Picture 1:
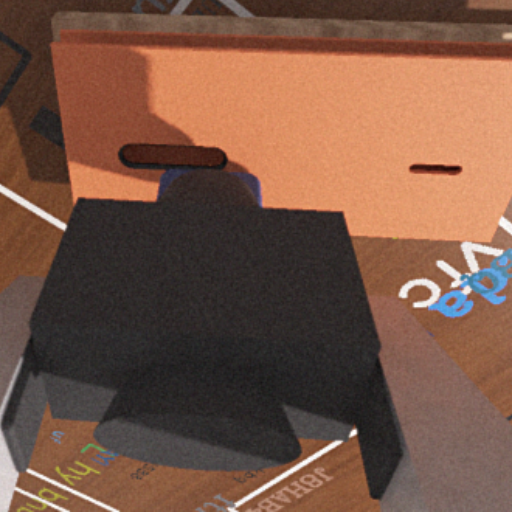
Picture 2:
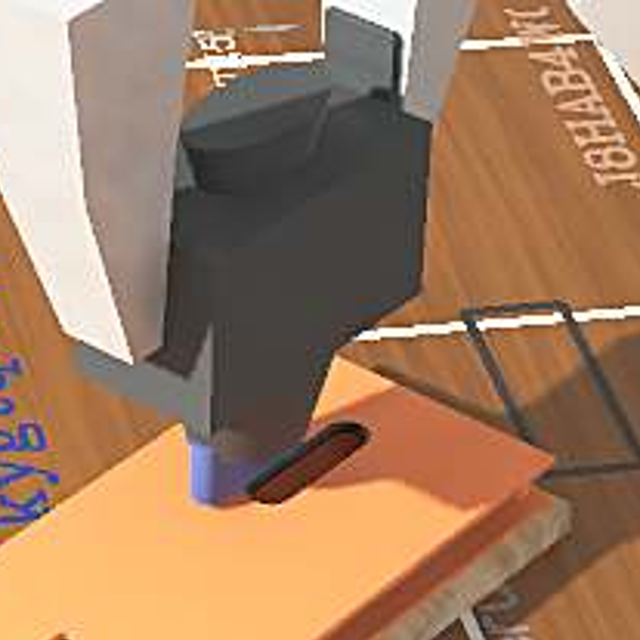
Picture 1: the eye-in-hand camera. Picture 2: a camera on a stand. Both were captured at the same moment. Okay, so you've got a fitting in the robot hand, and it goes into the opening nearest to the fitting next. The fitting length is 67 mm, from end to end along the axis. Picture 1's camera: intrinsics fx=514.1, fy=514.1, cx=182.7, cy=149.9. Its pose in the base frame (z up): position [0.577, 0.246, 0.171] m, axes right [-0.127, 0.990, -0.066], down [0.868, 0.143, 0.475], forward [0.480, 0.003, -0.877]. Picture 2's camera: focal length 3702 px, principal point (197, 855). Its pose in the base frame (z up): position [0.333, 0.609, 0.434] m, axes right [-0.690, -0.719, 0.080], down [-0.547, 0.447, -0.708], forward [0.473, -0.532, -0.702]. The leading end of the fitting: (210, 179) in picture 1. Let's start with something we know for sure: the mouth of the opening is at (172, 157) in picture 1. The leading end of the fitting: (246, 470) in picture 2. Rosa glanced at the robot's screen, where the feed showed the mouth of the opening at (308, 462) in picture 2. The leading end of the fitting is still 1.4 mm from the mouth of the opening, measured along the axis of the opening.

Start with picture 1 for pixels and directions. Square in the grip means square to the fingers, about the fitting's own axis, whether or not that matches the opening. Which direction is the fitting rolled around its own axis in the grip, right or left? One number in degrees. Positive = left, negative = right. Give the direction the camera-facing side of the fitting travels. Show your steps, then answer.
Across its tip, its midline runs from (163, 177) to (257, 181)
Square in the fingers, that would run from (163, 177) to (257, 181)
So it's rolled about 0°
Answer: 0
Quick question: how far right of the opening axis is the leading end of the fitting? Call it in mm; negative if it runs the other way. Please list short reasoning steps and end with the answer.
Tip at (210, 179), opening at (172, 157)
Gap along the axis ≈ 1.4 mm
Pushed straight in, it lands at (210, 176)
Its miss has a component of 39.2 px right
Scale that way ≈ 3.86 px/mm
Offset = 39.2 / 3.86 = 10.2 mm
Answer: +10.2
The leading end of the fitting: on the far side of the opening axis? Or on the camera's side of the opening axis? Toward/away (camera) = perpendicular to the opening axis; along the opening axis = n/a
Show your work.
Picture 1: tip at (210, 179), opening at (172, 157)
Picture 2: tip at (246, 470), opening at (308, 462)
Let g be the gap along the axis, d the offset away from picture 1's camera, and s the offset to the right in picture 1
s ≈ 10.1 mm
In picture 1 it looks 4.1 mm out along the axis: 0.57 g + 0.82 d - 0.06 s = 4.1
In picture 2 it looks -1.6 mm out along the axis: 0.82 g + 0.37 d - 0.44 s = -1.6
Solving: g = 1.3 mm, d = 4.8 mm
Answer: far side
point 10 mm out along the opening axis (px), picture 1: (169, 181)
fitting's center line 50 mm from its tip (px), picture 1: (201, 347)
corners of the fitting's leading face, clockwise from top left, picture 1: (163, 168), (258, 173), (256, 189), (163, 185)
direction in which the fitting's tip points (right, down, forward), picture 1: [0.08, -0.55, 0.83]
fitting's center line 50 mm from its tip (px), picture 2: (254, 202)
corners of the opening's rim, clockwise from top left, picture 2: (245, 490), (342, 421), (371, 434), (274, 505)
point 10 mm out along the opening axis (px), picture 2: (310, 411)
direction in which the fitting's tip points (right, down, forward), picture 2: [-0.02, 0.75, 0.66]
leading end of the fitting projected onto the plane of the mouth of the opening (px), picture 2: (246, 477)
